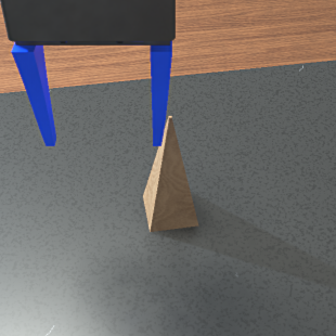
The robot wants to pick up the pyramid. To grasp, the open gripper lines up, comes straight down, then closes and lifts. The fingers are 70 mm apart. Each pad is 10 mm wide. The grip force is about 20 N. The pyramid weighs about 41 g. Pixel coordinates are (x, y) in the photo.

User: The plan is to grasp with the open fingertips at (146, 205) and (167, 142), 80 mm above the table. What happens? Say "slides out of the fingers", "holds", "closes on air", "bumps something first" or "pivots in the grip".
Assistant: bumps something first
